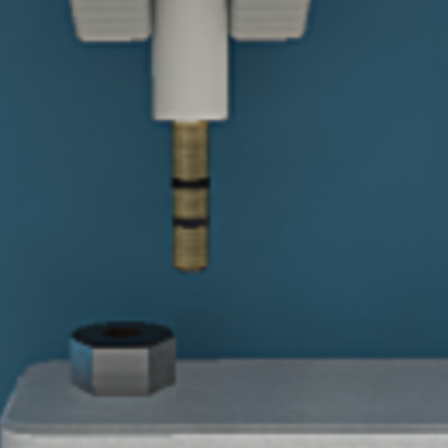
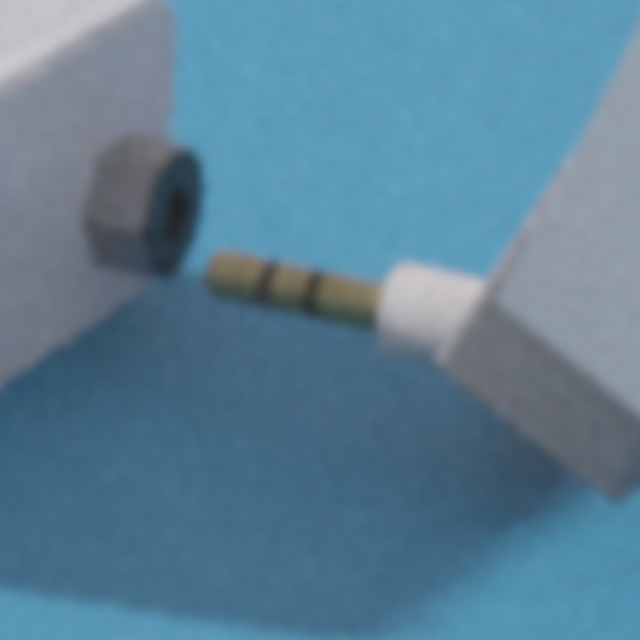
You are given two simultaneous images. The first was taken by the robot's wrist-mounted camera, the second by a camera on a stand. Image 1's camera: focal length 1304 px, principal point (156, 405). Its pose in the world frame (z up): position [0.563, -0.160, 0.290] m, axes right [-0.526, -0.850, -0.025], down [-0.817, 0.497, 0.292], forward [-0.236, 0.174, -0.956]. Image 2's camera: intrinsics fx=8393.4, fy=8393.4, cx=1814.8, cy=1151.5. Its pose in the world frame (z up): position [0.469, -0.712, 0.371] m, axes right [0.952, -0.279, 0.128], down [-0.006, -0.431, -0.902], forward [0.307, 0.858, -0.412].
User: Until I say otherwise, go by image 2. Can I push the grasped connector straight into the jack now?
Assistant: Not yet. Shift the grasped connector 3.5 mm toward the top of the picture and 5.5 mm further from the camera. Then push it straight in.
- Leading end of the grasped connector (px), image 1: (190, 270)
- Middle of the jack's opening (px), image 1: (122, 333)
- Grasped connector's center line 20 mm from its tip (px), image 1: (190, 48)
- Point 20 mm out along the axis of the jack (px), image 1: (118, 116)
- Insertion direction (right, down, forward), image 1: [0.01, 0.96, 0.29]
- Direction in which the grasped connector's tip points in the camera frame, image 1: [0.01, 0.96, 0.29]
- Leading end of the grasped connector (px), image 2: (212, 271)
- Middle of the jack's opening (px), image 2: (175, 213)
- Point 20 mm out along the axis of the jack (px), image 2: (438, 269)
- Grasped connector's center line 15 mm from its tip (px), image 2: (410, 314)
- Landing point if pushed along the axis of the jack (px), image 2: (136, 255)
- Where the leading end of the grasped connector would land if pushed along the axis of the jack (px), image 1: (191, 329)
